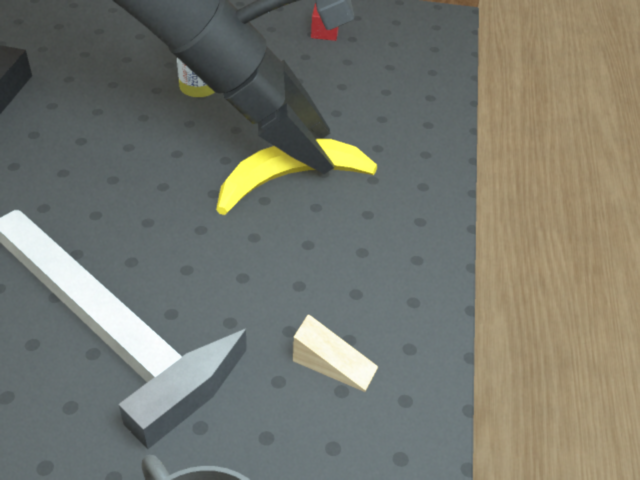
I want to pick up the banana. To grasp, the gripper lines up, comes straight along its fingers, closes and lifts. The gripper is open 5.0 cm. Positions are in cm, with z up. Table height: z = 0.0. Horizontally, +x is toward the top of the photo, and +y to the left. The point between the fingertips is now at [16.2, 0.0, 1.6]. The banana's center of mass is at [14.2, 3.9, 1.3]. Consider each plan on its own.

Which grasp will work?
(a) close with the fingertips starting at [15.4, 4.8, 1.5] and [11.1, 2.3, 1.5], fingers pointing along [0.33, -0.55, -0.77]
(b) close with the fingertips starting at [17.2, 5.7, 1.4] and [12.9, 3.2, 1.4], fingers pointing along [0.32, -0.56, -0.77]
(b)

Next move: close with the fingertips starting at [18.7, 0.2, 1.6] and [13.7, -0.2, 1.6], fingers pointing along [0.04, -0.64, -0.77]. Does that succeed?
Yes

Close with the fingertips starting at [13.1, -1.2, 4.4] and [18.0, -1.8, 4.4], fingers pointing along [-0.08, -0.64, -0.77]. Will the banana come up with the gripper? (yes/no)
no

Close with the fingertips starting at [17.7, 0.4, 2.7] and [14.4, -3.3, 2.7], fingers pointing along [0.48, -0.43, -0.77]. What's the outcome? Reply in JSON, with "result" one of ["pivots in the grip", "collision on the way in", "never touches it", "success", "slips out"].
{"result": "slips out"}

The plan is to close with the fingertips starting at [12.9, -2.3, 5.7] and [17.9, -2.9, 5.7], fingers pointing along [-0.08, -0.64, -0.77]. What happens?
The fingers miss it, and close on air.
